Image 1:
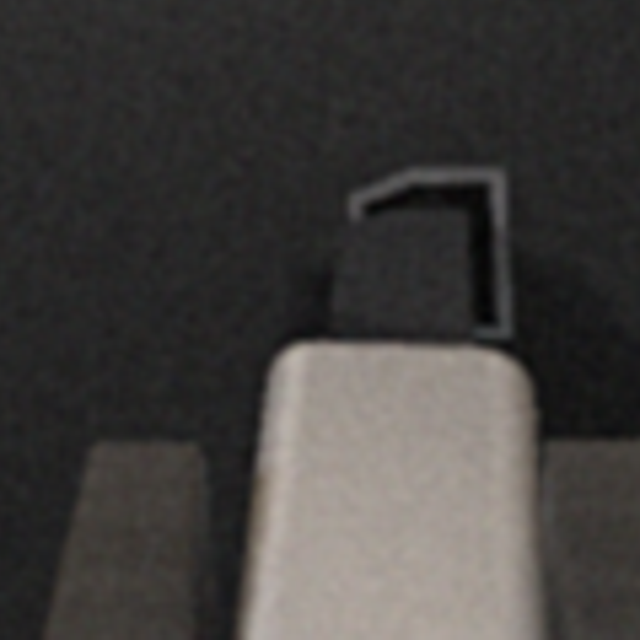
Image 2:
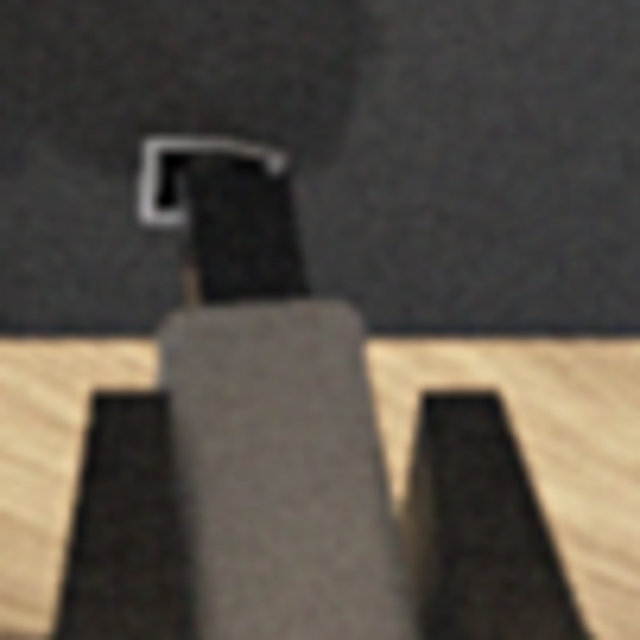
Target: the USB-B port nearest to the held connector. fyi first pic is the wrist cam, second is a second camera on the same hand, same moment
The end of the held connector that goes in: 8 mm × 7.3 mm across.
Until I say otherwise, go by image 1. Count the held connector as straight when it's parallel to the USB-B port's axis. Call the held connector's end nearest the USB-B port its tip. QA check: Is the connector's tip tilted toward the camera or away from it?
The tip is tilted 8° toward the camera.
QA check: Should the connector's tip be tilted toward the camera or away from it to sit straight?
The tip should be tilted 8° away from the camera.
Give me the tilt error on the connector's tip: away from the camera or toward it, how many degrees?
Toward the camera, 8°
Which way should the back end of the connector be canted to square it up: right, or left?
It should be canted right.
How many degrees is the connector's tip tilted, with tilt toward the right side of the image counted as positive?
5°
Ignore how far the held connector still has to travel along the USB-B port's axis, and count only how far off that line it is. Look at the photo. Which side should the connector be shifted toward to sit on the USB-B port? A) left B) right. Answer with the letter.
B
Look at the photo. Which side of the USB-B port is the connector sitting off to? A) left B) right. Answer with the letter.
A
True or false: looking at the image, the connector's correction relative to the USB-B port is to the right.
True
